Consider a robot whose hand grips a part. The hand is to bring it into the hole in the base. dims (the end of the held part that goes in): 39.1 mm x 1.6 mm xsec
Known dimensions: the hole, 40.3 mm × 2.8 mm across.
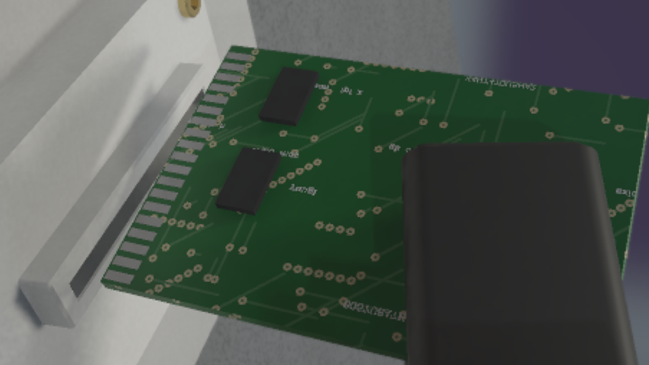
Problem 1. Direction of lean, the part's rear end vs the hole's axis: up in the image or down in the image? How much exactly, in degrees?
Down, 4°

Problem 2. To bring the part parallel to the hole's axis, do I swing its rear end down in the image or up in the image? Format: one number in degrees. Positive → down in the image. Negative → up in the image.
-4

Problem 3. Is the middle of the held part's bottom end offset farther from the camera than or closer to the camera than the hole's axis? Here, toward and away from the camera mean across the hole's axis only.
Closer

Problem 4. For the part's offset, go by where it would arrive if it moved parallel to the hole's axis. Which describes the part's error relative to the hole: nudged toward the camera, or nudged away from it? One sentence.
It's nudged toward the camera.

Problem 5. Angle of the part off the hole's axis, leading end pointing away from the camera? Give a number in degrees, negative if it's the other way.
4

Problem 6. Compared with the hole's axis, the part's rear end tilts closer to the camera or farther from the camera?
Closer

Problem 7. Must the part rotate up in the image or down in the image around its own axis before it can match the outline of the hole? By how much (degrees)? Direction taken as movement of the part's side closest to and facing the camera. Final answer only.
Up, 13°

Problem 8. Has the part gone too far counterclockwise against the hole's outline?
Yes

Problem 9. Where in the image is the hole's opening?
(149, 180)

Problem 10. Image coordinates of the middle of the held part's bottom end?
(173, 155)

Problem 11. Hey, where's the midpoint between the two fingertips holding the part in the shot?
(492, 174)

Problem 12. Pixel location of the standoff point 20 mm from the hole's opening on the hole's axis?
(286, 193)

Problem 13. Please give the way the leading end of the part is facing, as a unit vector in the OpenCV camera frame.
[-0.94, -0.17, 0.28]

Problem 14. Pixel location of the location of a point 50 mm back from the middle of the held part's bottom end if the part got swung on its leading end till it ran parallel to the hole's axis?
(561, 190)
